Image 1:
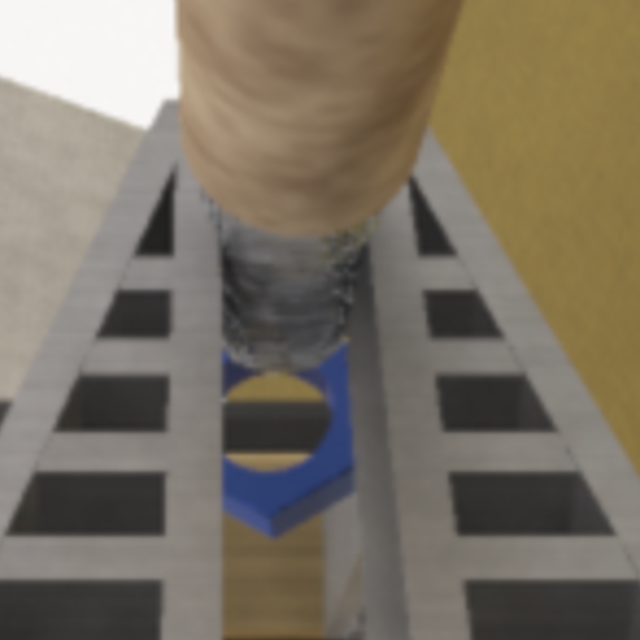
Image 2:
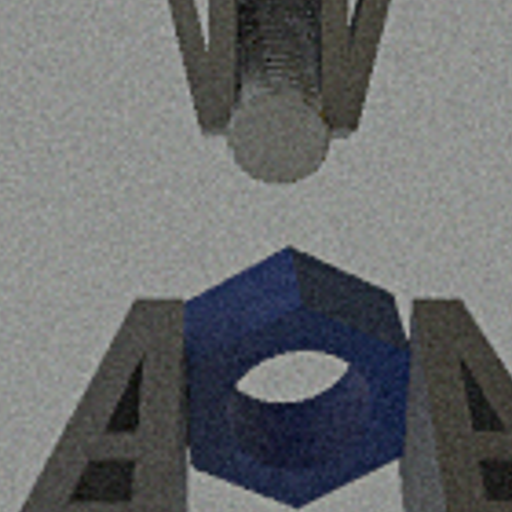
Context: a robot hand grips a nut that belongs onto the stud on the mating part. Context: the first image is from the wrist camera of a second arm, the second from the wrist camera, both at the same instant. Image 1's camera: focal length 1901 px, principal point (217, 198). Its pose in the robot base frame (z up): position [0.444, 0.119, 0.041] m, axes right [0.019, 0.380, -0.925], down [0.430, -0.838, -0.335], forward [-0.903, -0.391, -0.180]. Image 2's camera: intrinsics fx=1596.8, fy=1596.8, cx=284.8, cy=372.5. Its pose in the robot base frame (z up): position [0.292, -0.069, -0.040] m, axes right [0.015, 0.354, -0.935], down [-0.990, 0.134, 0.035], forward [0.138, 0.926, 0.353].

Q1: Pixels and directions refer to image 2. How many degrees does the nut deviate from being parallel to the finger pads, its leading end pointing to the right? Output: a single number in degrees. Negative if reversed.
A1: -5
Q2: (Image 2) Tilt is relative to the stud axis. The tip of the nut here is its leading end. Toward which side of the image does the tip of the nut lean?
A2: Left
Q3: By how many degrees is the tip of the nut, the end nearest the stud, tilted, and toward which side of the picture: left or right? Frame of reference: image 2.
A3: 5° to the left
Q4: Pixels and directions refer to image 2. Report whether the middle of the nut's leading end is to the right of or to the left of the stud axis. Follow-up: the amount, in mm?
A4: 0.0 mm
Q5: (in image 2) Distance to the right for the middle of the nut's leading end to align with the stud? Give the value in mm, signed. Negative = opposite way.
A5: 0.0
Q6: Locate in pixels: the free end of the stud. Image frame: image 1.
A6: (280, 305)
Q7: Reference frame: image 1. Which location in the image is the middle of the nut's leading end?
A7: (267, 407)
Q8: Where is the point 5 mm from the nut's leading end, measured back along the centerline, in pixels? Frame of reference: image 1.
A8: (271, 422)
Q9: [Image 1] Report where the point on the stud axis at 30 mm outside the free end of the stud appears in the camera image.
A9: (268, 404)
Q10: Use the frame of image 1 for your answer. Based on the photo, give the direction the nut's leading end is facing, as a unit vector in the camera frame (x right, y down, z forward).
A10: [-0.09, -0.37, -0.93]
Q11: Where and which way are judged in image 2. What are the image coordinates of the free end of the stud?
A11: (279, 141)
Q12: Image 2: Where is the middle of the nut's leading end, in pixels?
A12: (286, 346)
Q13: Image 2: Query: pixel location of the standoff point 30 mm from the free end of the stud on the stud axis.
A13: (286, 334)
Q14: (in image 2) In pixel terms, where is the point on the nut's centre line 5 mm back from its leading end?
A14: (294, 384)
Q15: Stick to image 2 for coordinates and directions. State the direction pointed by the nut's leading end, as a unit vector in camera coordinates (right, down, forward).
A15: [-0.11, -0.57, 0.81]
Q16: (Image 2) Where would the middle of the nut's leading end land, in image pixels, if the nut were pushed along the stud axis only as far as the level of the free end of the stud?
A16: (278, 142)
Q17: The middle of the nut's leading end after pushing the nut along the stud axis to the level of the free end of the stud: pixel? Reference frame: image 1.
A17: (279, 304)
